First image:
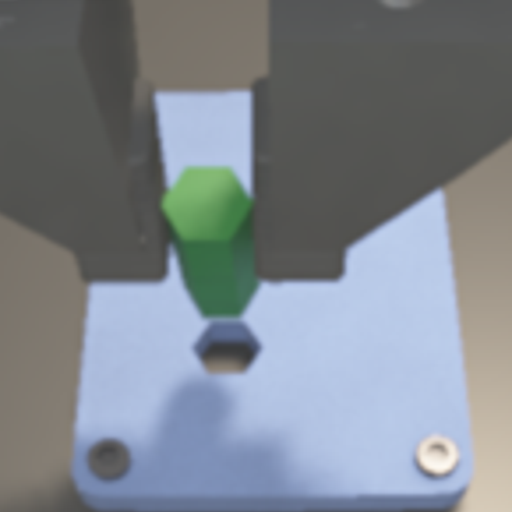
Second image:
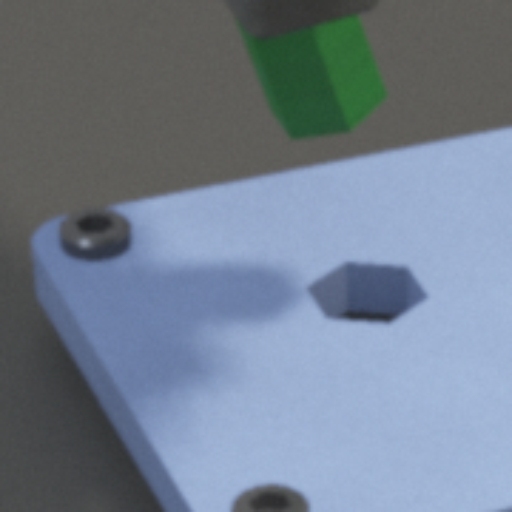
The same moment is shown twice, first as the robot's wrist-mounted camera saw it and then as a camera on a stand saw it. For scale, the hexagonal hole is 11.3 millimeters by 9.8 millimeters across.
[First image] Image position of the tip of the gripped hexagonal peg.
(222, 287)
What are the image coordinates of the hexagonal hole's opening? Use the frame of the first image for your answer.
(227, 348)
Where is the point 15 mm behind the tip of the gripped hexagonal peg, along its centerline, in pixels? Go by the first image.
(215, 247)
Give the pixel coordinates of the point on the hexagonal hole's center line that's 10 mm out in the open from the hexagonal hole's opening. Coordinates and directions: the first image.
(224, 311)
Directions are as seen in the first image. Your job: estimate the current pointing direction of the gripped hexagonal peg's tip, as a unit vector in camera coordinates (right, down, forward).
[0.01, 0.36, 0.93]
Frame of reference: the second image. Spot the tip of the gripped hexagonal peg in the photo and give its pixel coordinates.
(329, 103)
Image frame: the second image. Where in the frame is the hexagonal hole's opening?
(367, 292)
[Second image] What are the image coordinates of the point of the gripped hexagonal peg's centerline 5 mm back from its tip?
(312, 58)
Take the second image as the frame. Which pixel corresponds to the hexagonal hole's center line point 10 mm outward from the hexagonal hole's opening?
(363, 197)
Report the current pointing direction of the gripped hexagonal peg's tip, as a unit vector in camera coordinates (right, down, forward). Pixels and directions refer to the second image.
[0.19, 0.72, 0.67]
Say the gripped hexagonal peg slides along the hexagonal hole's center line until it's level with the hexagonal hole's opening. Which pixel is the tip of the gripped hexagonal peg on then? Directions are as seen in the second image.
(337, 299)
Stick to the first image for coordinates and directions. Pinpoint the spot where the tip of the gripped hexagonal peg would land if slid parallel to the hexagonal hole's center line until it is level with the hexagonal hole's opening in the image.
(227, 363)
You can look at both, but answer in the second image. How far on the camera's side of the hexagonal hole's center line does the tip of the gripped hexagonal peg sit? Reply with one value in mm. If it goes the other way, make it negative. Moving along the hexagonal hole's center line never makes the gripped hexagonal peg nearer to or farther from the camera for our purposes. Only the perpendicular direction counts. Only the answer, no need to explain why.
1
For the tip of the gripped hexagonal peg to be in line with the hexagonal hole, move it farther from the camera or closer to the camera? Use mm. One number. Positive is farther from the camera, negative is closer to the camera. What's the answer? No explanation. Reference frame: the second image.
1
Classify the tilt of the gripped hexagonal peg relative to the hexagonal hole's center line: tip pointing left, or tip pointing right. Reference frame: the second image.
Right
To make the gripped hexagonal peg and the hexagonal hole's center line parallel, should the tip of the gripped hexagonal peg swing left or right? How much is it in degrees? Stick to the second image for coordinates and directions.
15° left
